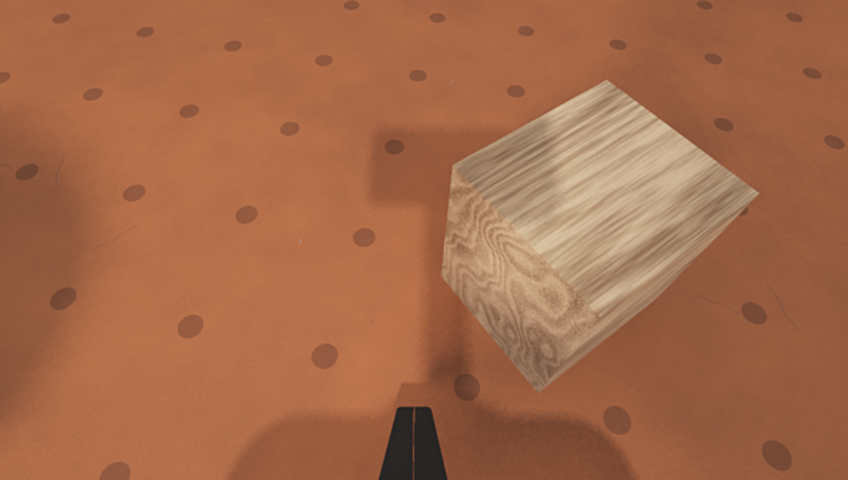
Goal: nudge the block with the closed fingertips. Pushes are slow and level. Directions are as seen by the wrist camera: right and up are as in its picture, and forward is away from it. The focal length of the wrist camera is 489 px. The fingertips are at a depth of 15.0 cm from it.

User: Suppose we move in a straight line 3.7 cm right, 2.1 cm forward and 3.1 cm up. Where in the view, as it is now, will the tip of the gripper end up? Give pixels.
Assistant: (519, 301)

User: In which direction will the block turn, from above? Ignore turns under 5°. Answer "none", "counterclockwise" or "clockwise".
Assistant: none
